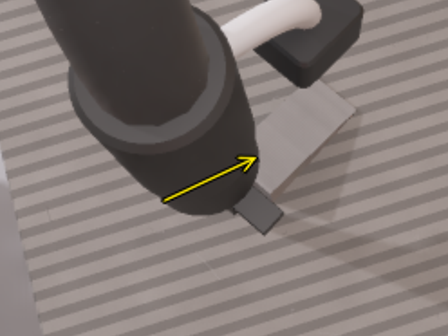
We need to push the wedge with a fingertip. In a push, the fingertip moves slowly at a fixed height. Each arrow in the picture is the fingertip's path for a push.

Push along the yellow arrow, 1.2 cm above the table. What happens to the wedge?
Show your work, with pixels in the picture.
The push goes from (164, 200) to (254, 158).
In the picture, it goes mostly right.
The center of mass is at (282, 146).
The push's line passes through the center of mass.
Pushing right, through the center of mass, slides it with almost no turn.
Answer: It slides along with almost no turn.
